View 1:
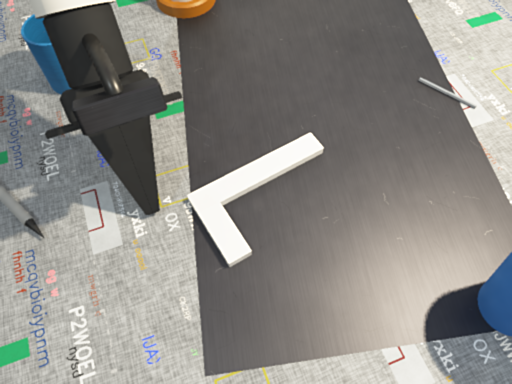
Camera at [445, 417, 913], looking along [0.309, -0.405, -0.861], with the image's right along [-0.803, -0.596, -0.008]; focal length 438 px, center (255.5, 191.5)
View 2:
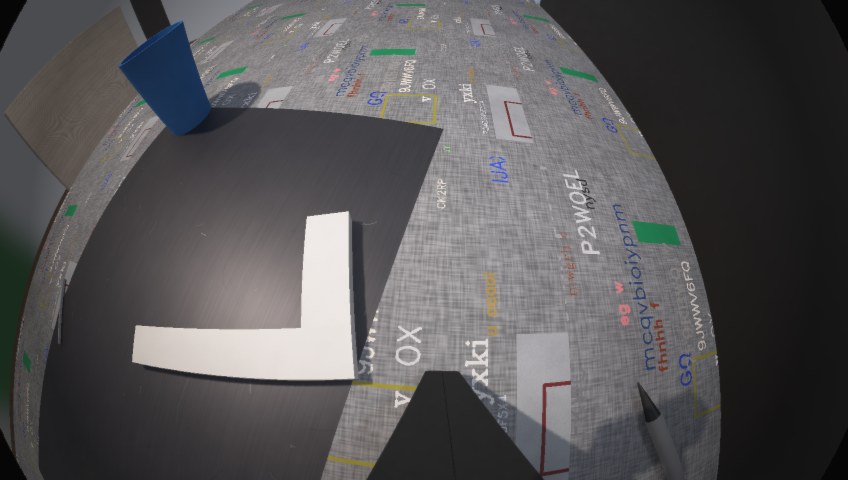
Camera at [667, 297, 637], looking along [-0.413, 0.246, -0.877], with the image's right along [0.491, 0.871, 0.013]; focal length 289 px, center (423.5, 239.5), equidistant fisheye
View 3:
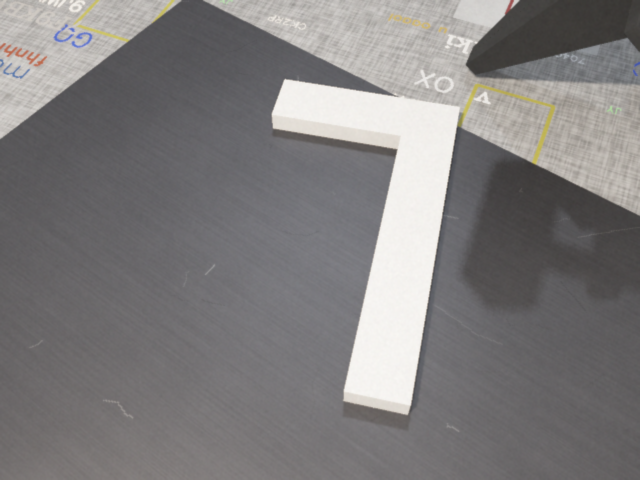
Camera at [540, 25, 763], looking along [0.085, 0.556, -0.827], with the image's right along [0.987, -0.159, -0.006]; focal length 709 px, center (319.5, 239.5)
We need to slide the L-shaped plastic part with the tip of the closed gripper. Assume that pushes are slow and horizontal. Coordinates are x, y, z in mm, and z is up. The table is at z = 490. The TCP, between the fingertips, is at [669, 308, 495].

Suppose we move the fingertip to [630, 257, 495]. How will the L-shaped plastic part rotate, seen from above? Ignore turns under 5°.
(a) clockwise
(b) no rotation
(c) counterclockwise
b

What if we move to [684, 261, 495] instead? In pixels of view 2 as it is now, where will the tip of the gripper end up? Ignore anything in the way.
[369, 446]
